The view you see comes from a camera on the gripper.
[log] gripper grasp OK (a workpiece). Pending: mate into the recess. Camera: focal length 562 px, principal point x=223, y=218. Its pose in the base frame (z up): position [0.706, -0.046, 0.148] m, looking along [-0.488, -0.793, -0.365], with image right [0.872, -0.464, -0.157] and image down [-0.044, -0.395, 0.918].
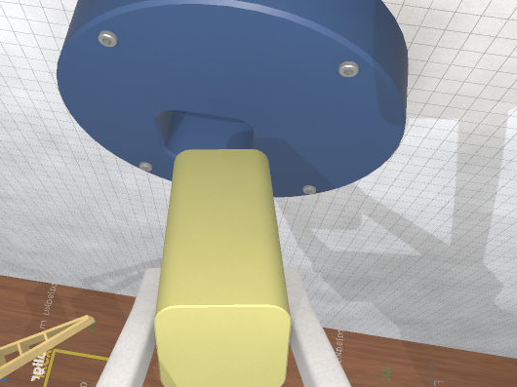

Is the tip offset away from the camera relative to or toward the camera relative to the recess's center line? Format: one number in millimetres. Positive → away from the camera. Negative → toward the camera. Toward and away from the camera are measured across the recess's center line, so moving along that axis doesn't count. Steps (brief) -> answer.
Tip at x=221, y=189, recess at x=206, y=141
Gap along the axis ≈ 35.0 mm
Pushed straight in, it lands at x=235, y=109
Its miss has a component of 36.7 px toward the camera
Scale that way ≈ 1.23 px/mm
Offset = 36.7 / 1.23 = 29.8 mm
Answer: -29.8
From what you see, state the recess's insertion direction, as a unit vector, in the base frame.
[0.00, 0.00, -1.00]
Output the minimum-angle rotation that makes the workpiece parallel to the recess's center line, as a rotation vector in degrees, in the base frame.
[25, -23, 0]
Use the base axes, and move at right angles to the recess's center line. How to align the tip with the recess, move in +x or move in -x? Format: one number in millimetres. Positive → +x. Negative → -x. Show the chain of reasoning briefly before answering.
Move right ≈ -9.5 mm, along [0.83, -0.56, 0.00]
Move away from the camera ≈ 29.8 mm, along [-0.56, -0.83, 0.00]
x: -9.5 × 0.83 + 29.8 × -0.56 = -24.6 mm
Answer: -24.6
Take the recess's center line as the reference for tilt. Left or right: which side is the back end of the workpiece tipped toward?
Right
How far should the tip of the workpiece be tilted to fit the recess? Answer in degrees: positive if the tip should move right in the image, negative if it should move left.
+5°
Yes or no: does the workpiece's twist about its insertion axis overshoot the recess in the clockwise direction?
No
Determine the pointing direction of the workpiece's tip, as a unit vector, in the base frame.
[-0.37, -0.41, -0.83]
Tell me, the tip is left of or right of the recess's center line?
right
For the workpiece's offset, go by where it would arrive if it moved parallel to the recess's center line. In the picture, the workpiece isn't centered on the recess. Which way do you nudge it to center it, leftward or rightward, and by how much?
Leftward, 9.5 mm
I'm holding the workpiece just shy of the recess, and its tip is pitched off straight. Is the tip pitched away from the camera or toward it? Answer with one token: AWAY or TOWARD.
AWAY
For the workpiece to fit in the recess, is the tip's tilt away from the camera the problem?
Yes
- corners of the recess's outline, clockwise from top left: x=155, y=109, x=254, y=122, x=250, y=168, x=165, y=156
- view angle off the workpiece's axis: 33°
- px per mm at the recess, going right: 2.3
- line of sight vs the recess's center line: 61°
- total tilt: 33°
